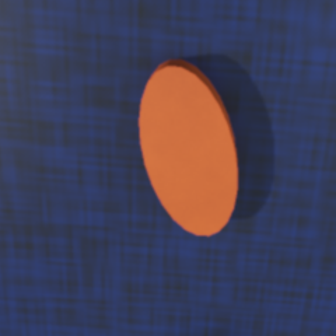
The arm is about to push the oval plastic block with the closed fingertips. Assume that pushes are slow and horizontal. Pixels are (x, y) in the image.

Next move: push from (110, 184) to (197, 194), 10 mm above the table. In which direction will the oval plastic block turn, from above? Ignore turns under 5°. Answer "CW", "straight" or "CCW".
CCW
